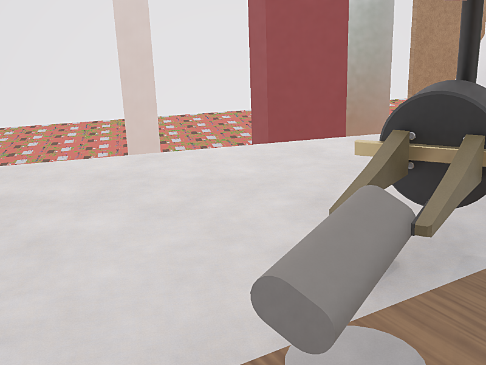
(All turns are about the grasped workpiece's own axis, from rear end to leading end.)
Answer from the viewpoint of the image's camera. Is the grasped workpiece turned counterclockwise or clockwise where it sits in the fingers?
Clockwise
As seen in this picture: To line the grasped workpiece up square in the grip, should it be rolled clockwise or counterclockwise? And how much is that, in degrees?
29° counterclockwise
